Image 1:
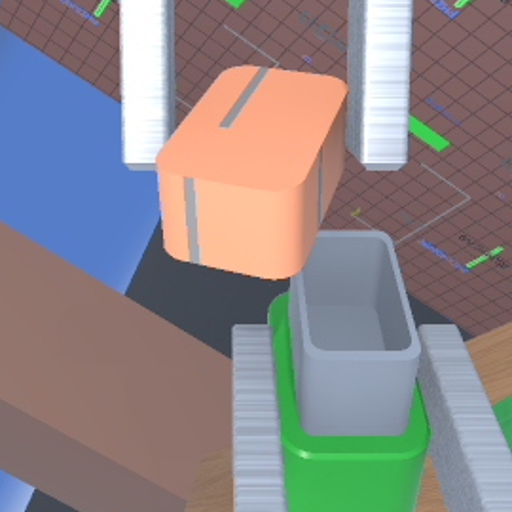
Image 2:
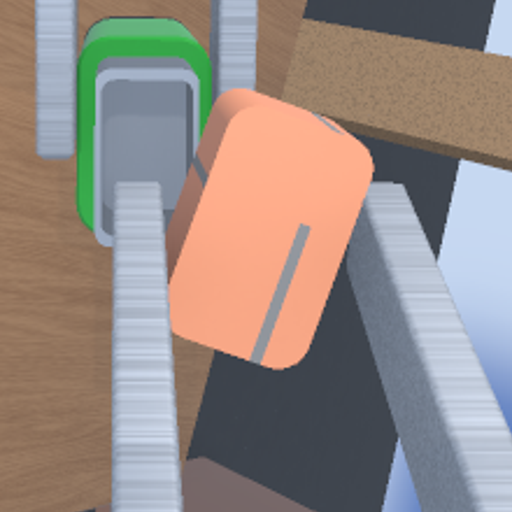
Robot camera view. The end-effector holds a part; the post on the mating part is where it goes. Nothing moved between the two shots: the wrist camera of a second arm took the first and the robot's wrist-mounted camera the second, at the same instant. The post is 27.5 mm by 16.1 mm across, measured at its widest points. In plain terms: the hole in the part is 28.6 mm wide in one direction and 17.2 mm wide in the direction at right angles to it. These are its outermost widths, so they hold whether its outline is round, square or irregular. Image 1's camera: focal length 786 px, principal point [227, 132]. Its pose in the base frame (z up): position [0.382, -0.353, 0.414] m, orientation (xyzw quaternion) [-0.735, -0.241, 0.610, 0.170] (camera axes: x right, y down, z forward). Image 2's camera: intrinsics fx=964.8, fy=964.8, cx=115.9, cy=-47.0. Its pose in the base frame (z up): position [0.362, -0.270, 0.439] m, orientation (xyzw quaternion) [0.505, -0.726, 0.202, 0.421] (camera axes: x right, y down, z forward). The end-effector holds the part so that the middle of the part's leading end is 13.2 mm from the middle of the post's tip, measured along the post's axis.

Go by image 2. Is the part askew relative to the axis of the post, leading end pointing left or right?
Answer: left
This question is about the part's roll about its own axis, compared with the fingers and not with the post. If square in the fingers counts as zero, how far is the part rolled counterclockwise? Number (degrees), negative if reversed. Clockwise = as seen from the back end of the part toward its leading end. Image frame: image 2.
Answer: -20
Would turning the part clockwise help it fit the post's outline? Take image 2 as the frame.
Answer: No.
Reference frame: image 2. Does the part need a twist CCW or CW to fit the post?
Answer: It needs a 20° twist CCW.
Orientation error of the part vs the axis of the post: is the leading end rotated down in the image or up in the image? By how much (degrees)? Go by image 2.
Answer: 1 degree up
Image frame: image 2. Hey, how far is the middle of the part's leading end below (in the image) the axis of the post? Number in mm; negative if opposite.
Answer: 3.8
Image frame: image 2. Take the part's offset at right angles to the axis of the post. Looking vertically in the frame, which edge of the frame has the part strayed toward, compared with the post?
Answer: The bottom edge
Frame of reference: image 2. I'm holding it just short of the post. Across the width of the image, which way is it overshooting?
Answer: To the right.
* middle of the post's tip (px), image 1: [351, 288]
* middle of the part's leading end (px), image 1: [259, 203]
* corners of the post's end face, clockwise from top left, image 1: [291, 230], [388, 230], [424, 360], [305, 360]
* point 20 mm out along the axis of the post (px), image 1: [363, 180]
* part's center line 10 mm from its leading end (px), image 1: [258, 144]
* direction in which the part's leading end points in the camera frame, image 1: [0.04, 0.85, 0.52]
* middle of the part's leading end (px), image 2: [249, 206]
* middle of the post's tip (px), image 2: [146, 158]
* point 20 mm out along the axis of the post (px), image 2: [151, 191]
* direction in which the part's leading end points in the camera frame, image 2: [-0.04, -0.02, 1.00]
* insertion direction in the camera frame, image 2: [0.00, -0.01, 1.00]
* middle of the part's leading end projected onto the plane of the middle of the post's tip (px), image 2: [237, 183]
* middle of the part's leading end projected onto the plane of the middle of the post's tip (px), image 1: [257, 271]
